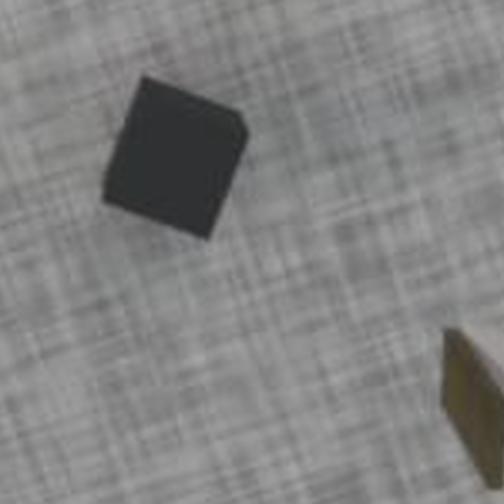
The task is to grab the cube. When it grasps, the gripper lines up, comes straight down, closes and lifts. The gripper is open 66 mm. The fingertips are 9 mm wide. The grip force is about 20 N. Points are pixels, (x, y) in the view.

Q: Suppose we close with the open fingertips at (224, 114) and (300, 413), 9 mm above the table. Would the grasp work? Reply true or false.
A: false
